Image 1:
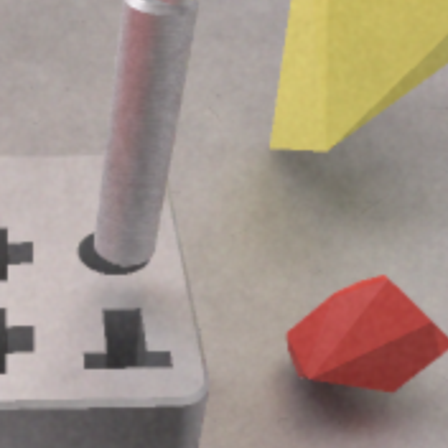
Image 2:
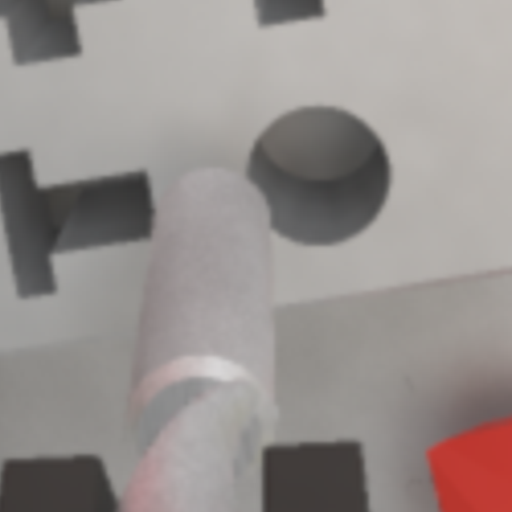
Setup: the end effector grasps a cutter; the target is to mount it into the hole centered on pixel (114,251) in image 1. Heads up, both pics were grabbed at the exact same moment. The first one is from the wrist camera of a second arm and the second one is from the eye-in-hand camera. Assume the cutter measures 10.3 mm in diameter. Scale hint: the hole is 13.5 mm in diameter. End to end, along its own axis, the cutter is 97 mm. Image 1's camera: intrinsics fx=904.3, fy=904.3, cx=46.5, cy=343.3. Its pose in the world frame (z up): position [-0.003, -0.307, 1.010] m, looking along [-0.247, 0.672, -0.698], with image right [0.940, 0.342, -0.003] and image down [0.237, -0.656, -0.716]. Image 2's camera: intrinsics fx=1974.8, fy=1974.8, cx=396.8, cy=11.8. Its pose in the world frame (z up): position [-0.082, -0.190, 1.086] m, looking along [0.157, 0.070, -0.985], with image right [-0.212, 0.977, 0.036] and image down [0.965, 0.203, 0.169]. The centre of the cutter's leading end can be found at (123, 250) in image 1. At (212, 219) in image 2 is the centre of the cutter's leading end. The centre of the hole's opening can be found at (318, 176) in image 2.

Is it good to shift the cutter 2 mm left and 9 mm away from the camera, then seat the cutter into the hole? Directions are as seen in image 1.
Not yet. Swing the cutter's tail end 4° left, pivoting on its leading end. Then make that move, and slide it straight in.
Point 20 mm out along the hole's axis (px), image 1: (120, 157)
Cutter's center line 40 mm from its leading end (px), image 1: (158, 19)
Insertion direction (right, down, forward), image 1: [0.00, 0.72, 0.70]
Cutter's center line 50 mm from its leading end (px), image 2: (197, 475)
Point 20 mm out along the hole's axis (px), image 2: (317, 236)
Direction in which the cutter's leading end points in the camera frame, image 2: [-0.07, -0.23, 0.97]
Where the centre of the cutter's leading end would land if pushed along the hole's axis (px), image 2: (217, 197)
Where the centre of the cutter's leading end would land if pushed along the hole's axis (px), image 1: (121, 285)
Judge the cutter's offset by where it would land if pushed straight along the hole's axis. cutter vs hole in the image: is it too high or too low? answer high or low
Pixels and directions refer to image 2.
low
